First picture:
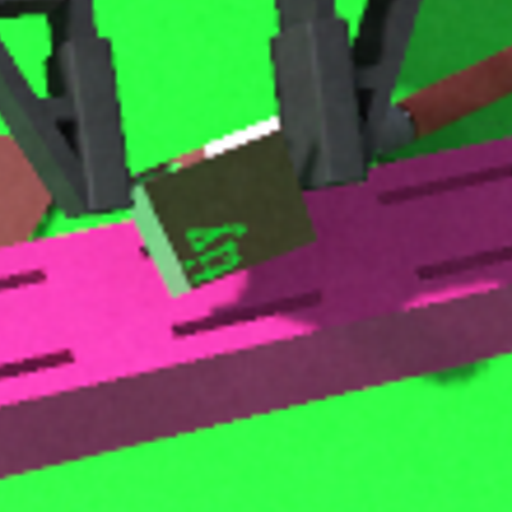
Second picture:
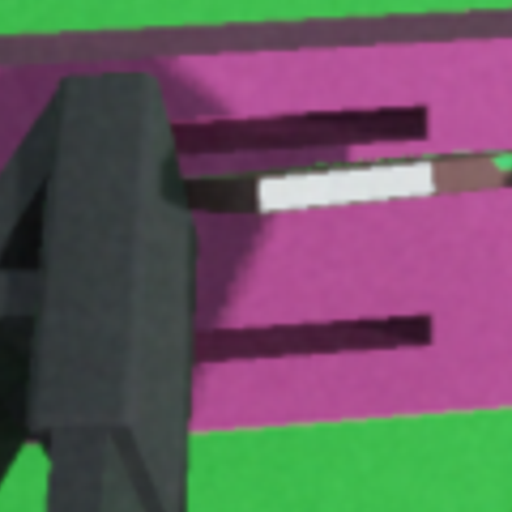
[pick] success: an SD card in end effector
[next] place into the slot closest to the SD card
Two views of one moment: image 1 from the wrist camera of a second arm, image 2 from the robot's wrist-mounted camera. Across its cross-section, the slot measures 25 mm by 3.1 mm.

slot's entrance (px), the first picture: (249, 314)
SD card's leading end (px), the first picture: (243, 264)
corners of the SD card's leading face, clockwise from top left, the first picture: (169, 287), (313, 230), (318, 241), (173, 298)
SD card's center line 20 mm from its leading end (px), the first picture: (216, 198)
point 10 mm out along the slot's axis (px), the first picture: (247, 267)
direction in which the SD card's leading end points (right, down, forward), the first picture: [0.13, 0.35, 0.93]
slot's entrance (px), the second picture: (281, 131)
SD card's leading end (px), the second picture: (290, 180)
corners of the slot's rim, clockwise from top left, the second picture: (129, 122), (427, 104), (428, 140), (132, 158)
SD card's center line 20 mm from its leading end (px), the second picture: (380, 178)
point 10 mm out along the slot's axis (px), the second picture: (289, 160)
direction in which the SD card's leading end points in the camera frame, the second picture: [-0.35, -0.07, 0.93]
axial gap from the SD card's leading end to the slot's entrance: 9 mm
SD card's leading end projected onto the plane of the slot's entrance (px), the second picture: (283, 153)
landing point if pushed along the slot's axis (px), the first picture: (245, 306)
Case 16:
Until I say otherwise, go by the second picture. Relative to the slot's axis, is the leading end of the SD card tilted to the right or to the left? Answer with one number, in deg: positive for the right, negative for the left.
-14
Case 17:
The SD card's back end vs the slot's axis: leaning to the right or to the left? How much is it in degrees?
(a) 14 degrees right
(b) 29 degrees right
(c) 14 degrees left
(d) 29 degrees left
a
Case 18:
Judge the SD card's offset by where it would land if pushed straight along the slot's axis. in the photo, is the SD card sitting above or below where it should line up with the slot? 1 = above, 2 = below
2
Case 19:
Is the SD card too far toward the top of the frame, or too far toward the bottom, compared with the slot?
Too far toward the bottom
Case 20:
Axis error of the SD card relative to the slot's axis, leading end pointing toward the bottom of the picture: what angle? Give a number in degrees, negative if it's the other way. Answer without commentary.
14
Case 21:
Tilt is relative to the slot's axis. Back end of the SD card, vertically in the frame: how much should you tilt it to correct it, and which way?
14°, down
